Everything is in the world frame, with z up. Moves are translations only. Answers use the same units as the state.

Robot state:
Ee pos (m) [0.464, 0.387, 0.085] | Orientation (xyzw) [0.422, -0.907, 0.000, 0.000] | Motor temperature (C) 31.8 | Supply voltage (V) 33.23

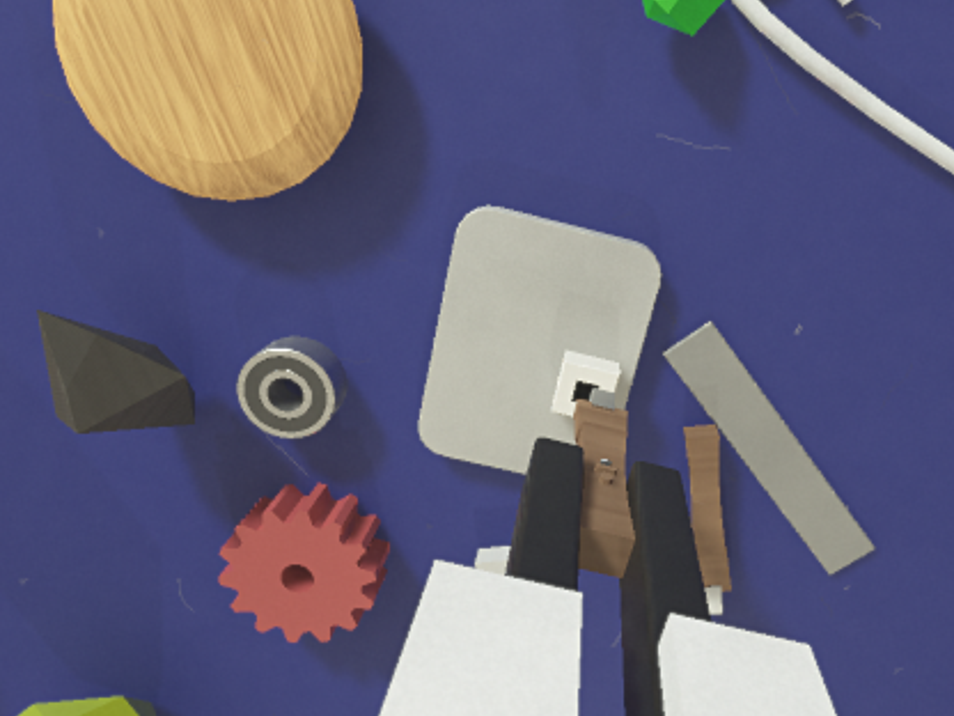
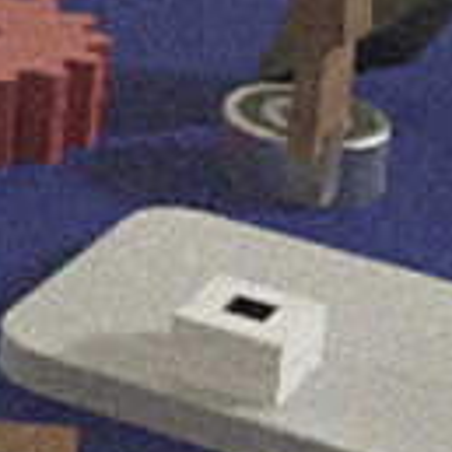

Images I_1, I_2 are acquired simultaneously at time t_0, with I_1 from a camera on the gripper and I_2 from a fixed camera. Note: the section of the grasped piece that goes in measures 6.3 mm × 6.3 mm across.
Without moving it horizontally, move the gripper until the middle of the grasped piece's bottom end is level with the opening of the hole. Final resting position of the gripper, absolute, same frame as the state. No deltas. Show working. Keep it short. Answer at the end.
Now at [0.464, 0.387, 0.085]
Move by [0.000, 0.000, -0.021]
x: 0.464 + 0.000 = 0.464
y: 0.387 + 0.000 = 0.387
z: 0.085 - 0.021 = 0.064
So: [0.464, 0.387, 0.064]
